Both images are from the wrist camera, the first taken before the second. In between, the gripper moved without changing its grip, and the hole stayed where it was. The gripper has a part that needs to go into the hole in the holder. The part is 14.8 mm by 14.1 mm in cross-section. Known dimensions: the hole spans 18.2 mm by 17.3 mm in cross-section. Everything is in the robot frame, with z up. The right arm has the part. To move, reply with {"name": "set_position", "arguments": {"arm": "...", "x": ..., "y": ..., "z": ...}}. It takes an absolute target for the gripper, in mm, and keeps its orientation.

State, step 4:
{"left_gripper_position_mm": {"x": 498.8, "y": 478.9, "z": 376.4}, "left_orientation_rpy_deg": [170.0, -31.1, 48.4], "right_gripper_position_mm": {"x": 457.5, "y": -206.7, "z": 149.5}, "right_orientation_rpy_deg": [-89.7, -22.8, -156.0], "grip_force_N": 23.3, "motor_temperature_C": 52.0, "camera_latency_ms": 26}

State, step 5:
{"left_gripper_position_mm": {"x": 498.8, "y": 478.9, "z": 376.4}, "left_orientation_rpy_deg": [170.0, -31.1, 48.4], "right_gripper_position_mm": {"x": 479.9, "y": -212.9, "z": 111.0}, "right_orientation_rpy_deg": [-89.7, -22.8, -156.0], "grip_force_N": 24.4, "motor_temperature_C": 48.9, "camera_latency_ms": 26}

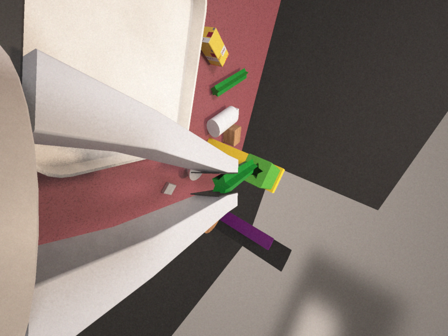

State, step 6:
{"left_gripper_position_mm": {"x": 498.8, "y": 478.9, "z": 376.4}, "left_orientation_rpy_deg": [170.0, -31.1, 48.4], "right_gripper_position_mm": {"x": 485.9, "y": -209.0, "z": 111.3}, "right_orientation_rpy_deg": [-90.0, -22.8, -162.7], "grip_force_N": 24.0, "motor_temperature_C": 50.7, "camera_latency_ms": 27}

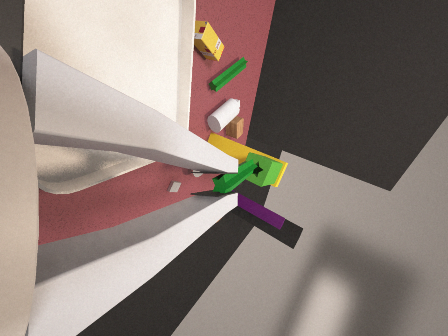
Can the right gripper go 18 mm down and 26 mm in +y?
{"name": "set_position", "arguments": {"arm": "right", "x": 485.9, "y": -183.0, "z": 93.3}}
